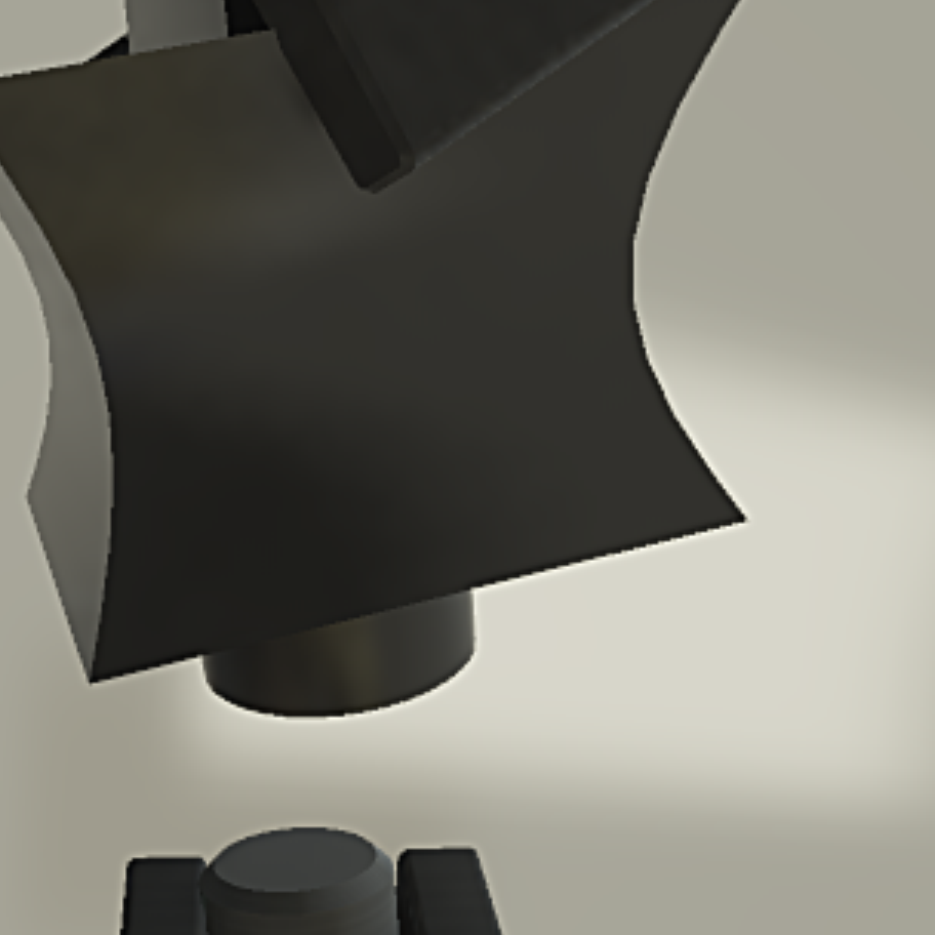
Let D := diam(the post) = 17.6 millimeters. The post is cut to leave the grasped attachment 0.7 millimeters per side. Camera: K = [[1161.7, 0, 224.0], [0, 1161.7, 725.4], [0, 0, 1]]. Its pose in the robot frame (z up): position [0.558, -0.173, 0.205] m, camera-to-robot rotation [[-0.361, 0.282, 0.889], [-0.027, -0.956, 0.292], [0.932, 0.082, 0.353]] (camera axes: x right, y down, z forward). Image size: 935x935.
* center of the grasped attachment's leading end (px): (338, 655)

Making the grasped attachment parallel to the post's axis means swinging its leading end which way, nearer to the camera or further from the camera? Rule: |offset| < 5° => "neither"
nearer

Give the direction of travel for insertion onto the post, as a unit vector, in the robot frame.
[0.48, -0.84, 0.27]
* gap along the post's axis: 17.8 mm
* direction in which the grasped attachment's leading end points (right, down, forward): [0.16, 0.88, 0.45]
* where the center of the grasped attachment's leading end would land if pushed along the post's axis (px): (352, 847)
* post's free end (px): (294, 857)

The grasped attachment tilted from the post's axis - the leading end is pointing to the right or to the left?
right

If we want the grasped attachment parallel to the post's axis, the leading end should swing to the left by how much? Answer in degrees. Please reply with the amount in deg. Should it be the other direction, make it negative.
3.2
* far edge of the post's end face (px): (293, 827)
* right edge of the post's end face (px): (376, 851)
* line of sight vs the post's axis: 67.4°
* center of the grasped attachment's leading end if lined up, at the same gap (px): (277, 663)

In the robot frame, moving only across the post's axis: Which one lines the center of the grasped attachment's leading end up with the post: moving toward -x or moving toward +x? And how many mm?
+x, 1.4 mm
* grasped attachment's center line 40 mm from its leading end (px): (272, 141)

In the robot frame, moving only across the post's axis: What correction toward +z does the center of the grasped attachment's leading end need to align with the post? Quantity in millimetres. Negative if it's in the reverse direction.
-5.1
